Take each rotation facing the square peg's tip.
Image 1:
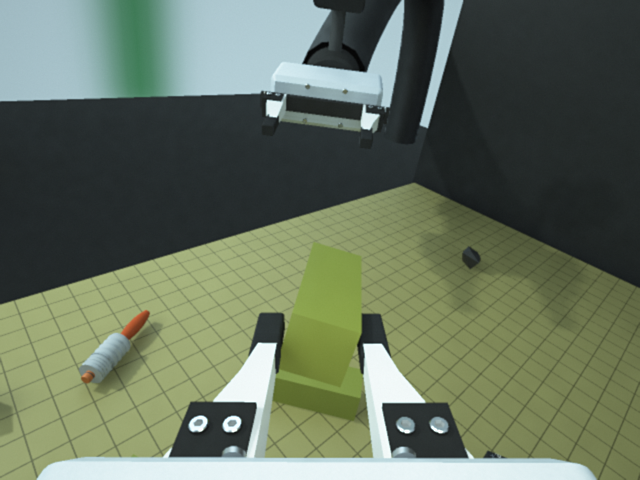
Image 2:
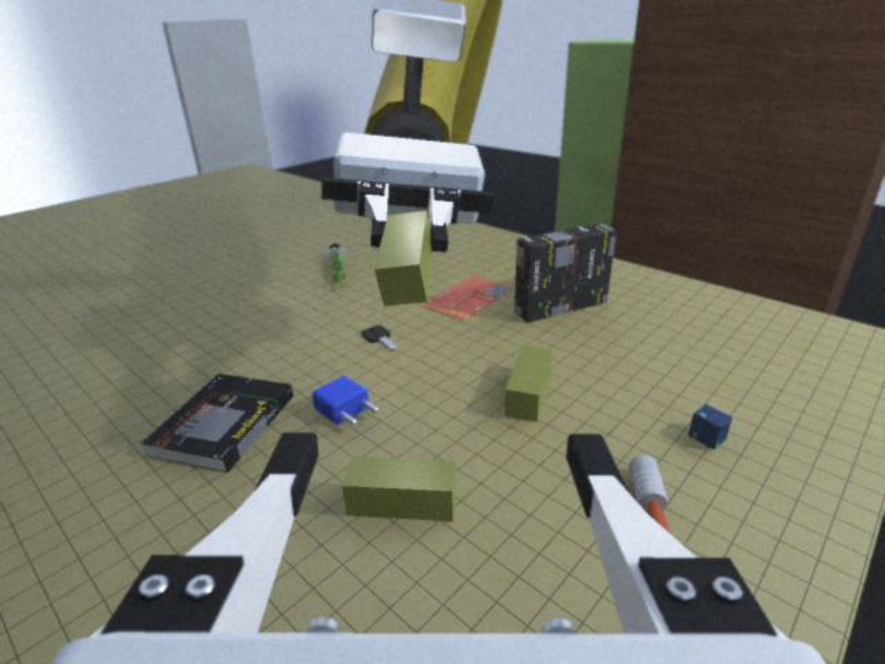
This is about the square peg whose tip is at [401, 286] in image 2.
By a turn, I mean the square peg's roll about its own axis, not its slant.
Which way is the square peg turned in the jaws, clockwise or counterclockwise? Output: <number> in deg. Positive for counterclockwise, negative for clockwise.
15

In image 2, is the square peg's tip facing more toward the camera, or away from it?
Toward
